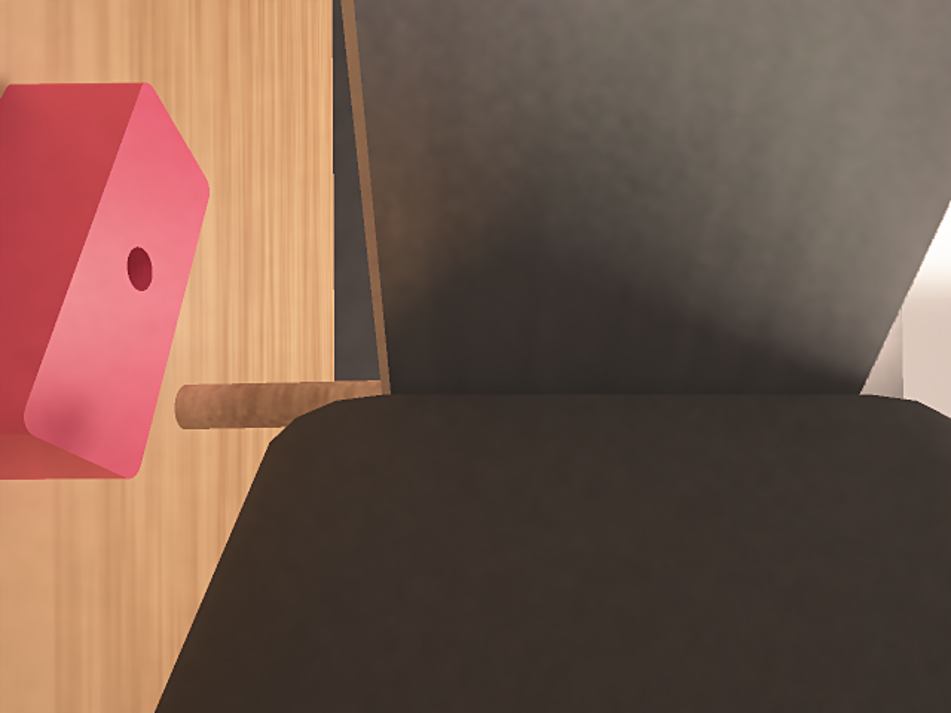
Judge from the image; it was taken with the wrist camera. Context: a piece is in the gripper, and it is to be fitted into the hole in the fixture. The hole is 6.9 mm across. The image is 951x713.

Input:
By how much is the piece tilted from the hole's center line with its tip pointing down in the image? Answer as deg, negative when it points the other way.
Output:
1
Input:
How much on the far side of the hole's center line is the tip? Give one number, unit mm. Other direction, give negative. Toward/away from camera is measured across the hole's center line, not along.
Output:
-6.0
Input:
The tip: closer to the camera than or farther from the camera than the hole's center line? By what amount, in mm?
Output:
6.0 mm closer
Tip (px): (186, 406)
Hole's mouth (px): (140, 269)
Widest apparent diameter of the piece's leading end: 45 px
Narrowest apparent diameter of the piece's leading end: 22 px
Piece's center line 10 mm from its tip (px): (253, 405)
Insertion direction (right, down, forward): [-1.00, 0.01, 0.00]
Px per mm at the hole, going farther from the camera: 3.8
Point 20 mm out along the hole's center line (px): (267, 268)
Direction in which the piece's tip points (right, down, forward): [-1.00, 0.02, 0.01]
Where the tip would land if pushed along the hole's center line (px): (120, 407)
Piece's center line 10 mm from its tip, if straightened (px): (254, 406)
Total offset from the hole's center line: 21.8 mm
